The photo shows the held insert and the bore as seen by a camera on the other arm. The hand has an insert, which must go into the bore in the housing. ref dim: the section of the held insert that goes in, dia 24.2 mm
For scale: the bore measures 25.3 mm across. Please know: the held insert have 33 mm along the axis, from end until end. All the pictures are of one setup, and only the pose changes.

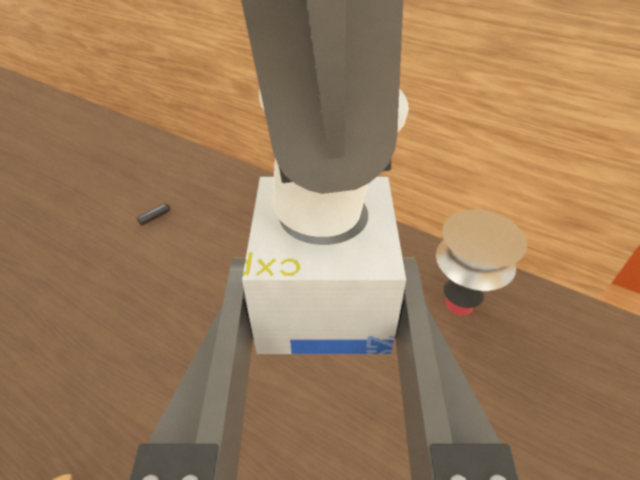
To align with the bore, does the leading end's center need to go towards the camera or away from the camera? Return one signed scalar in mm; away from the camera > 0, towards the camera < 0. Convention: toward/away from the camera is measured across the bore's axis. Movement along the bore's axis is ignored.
1.6
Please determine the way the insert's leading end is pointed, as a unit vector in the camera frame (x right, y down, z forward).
[-0.13, 0.67, 0.73]

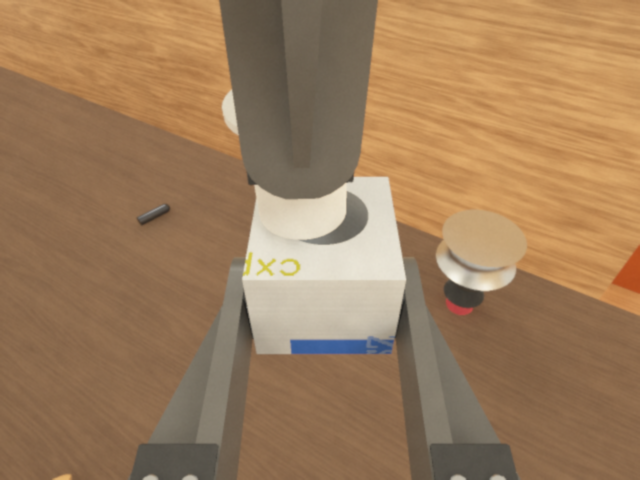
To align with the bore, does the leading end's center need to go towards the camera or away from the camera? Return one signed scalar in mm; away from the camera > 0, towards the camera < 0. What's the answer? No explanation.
-0.2
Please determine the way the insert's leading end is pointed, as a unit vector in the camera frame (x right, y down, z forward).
[0.03, 0.71, 0.71]

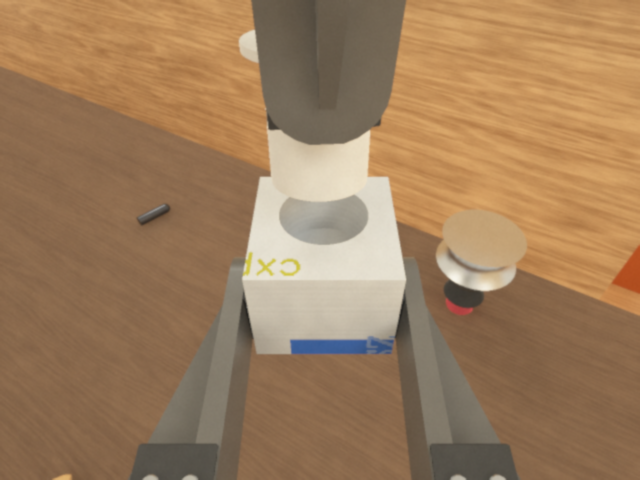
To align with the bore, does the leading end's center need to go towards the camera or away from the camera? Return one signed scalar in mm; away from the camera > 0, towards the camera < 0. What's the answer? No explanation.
2.9
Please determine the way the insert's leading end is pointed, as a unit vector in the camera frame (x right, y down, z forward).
[0.00, 0.80, 0.61]

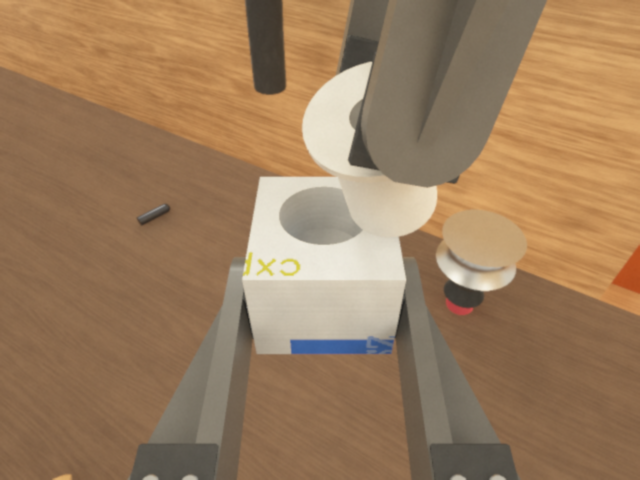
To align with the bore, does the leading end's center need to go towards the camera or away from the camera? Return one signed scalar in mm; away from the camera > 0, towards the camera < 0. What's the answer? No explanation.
-2.6
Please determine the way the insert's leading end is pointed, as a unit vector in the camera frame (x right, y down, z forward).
[0.23, 0.46, 0.86]
